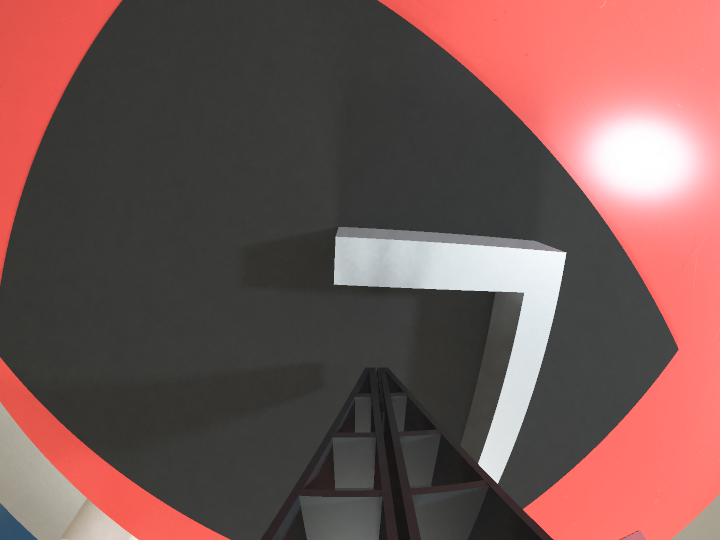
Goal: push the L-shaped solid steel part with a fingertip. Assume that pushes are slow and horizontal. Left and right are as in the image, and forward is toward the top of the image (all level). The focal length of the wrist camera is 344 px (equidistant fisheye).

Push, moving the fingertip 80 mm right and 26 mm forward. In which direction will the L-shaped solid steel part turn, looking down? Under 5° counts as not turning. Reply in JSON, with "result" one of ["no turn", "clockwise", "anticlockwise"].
{"result": "no turn"}

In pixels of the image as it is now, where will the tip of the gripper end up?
[555, 317]

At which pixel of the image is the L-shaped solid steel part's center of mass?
[483, 341]

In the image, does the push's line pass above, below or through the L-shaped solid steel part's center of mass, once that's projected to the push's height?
Through it

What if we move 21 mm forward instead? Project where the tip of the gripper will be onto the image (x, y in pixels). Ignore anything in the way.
[377, 336]
